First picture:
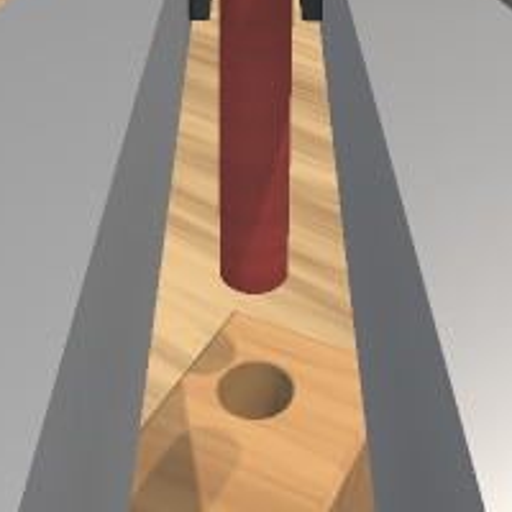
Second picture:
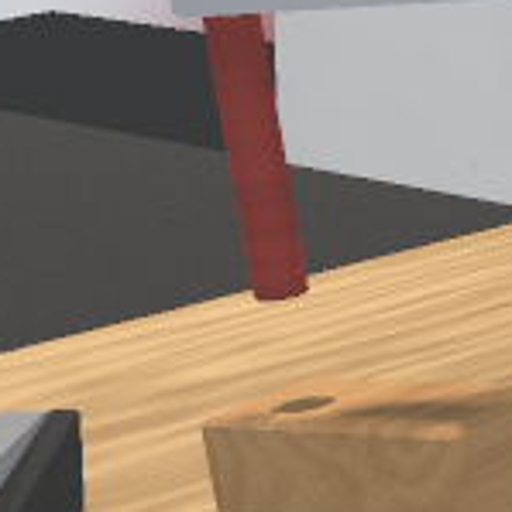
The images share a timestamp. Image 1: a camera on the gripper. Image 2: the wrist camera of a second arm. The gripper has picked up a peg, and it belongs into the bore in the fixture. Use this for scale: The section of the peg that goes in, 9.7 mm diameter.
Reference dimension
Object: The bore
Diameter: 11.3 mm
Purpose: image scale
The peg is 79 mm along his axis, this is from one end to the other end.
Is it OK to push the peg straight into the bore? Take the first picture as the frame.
Yes. It's lined up and straight, so slide it straight in.
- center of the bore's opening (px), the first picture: (255, 388)
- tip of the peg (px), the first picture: (253, 274)
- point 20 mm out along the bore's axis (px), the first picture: (255, 273)
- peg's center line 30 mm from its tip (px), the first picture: (255, 83)
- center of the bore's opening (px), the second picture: (302, 404)
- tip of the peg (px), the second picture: (281, 296)
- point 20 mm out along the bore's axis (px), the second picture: (283, 294)
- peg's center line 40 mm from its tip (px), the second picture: (240, 64)
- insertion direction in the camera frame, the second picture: [0.16, 0.95, 0.25]
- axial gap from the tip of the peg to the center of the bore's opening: 20 mm
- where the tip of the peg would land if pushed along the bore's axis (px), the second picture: (301, 404)
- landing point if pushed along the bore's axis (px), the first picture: (253, 387)
